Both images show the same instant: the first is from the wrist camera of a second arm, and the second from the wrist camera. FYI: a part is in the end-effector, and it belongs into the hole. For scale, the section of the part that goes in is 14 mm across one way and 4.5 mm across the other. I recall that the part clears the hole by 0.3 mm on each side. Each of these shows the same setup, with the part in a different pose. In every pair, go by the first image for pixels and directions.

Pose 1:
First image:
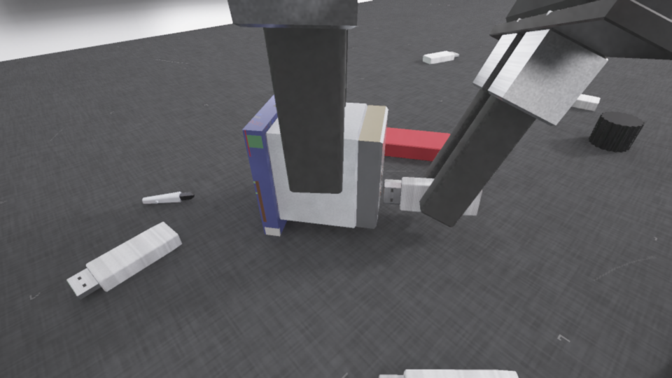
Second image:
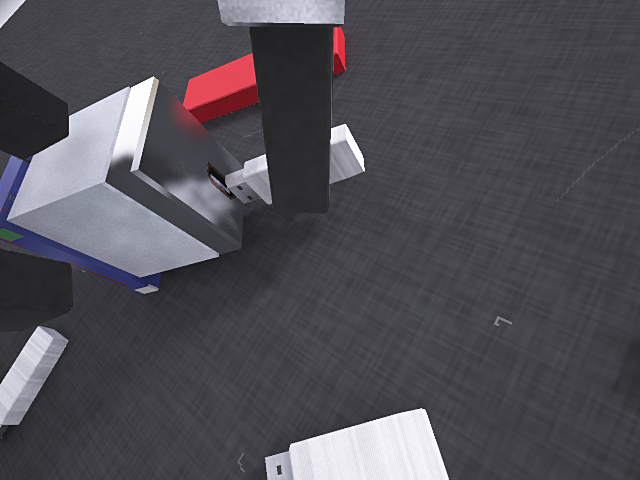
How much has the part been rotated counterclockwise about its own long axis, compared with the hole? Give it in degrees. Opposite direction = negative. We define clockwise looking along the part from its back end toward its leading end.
-5
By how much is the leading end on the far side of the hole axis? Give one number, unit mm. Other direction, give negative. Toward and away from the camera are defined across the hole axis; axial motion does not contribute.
3
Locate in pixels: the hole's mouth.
(381,182)
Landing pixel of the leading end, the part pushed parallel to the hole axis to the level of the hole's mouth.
(380,192)
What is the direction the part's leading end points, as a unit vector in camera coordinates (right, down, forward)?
[-0.98, -0.07, 0.19]

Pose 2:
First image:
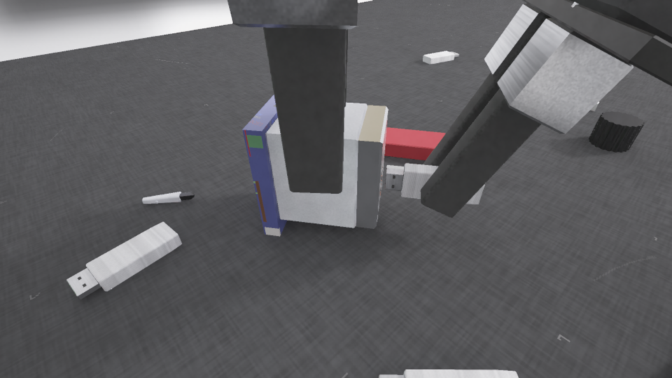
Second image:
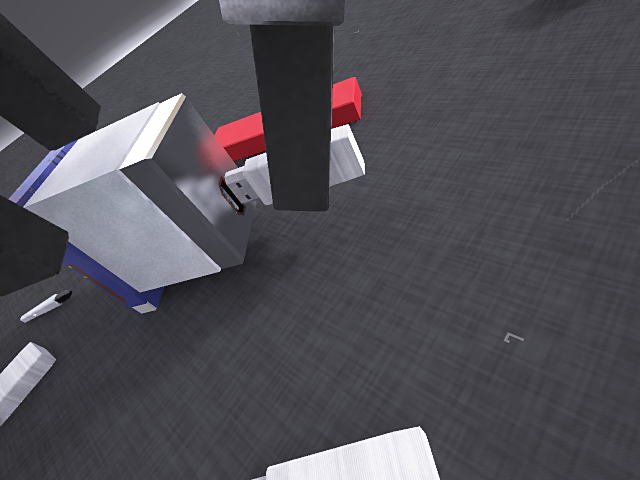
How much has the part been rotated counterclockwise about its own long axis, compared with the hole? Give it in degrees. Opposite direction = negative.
0
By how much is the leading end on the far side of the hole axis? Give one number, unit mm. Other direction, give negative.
0
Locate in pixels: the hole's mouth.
(381,182)
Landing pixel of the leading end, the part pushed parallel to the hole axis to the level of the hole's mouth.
(381,178)
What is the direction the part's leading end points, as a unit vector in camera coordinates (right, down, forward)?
[-0.98, -0.11, 0.17]

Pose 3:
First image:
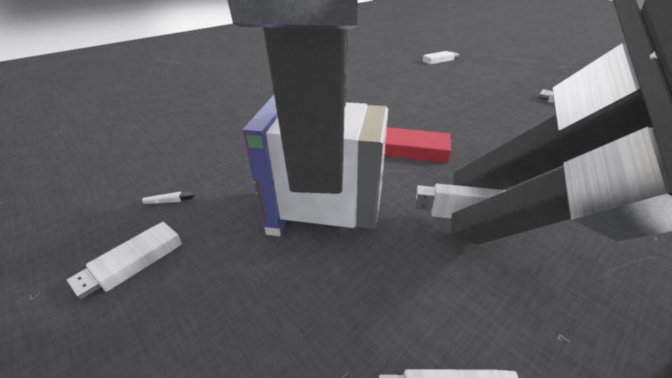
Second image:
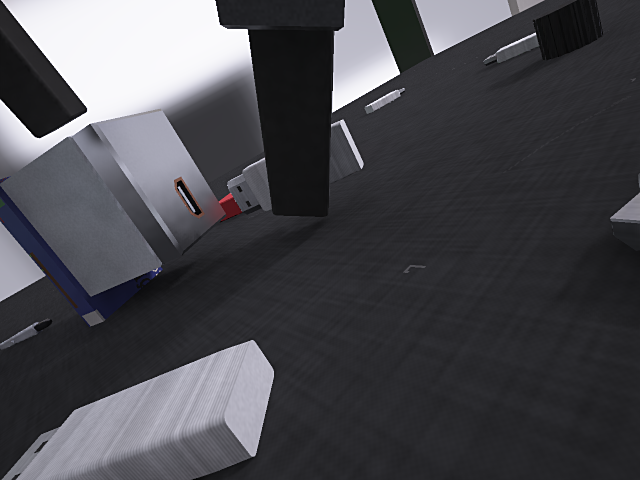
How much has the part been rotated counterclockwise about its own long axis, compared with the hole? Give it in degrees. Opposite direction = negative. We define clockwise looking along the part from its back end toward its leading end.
1
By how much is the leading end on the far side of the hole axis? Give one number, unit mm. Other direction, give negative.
5
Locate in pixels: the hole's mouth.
(381,182)
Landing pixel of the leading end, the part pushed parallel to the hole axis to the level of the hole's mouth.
(380,194)
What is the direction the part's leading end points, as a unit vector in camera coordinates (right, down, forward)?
[-0.98, -0.10, 0.16]
